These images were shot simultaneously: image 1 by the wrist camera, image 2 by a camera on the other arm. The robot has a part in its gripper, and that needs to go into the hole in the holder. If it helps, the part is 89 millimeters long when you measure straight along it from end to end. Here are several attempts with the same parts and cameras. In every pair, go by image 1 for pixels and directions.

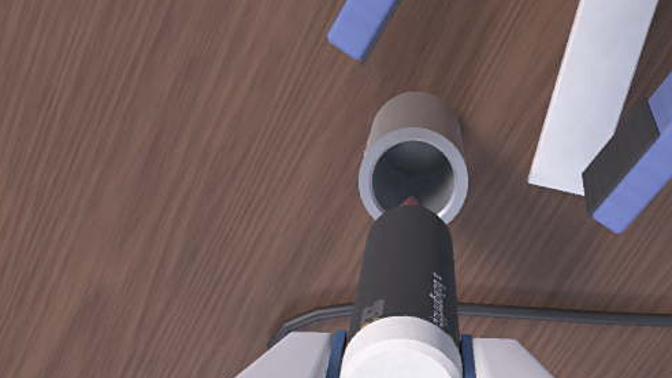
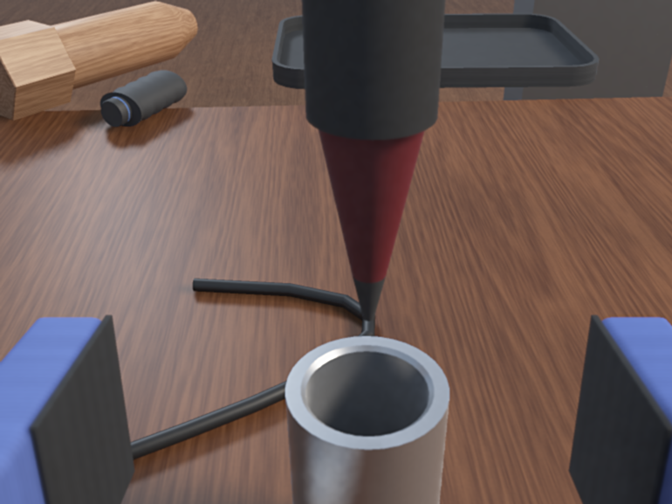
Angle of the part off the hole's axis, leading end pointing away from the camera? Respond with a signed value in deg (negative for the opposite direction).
0.0
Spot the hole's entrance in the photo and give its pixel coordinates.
(413, 182)
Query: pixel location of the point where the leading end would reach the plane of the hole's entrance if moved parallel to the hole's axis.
(413, 182)

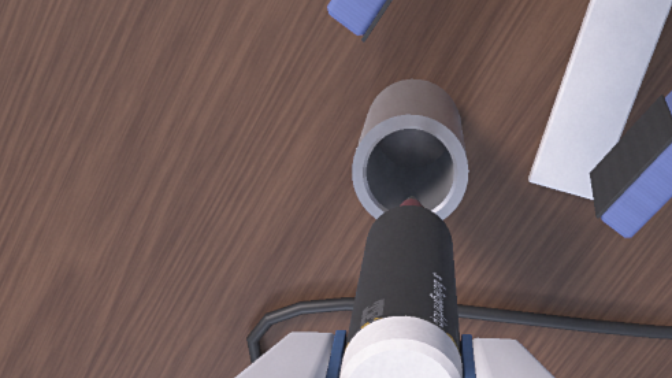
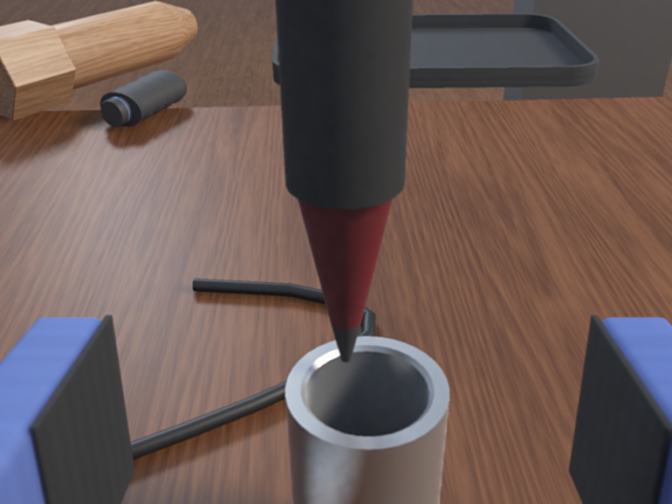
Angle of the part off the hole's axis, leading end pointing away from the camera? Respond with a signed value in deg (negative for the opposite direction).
0.0
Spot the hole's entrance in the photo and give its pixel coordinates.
(410, 173)
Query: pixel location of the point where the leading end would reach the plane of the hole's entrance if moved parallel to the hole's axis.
(412, 196)
